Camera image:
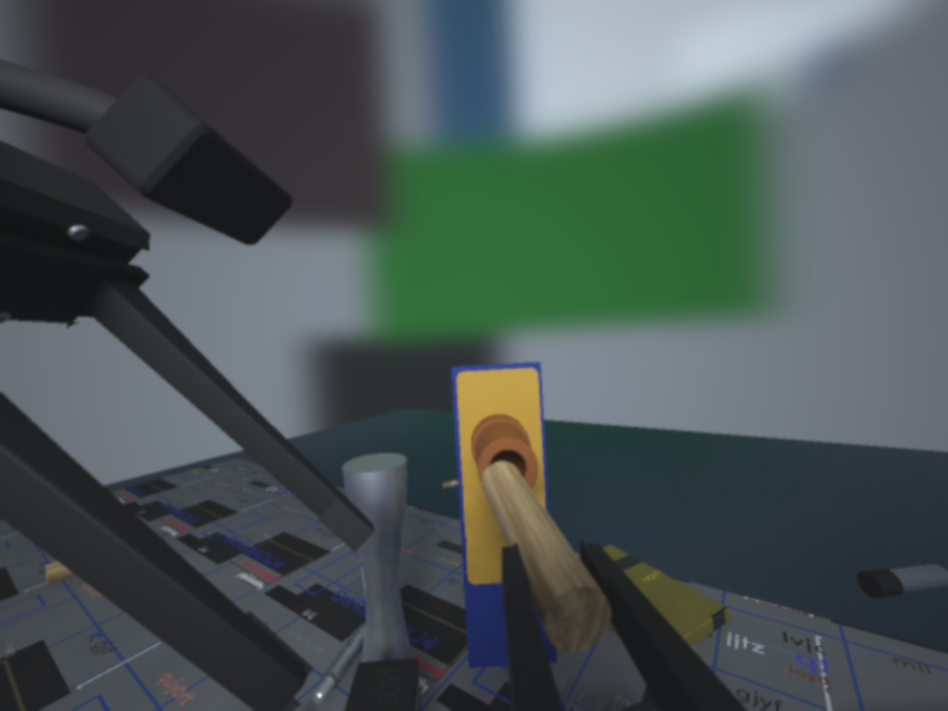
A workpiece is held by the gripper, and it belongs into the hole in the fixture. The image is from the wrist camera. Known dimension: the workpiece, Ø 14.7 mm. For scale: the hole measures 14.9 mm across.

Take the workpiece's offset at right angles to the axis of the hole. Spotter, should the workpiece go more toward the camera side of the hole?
No
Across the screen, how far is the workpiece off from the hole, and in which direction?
3.9 mm to the left
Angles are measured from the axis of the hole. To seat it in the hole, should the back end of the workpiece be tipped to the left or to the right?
left
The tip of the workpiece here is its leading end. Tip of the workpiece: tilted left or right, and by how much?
Left by 7°
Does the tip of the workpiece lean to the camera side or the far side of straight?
It leans to the camera side, by 8°.
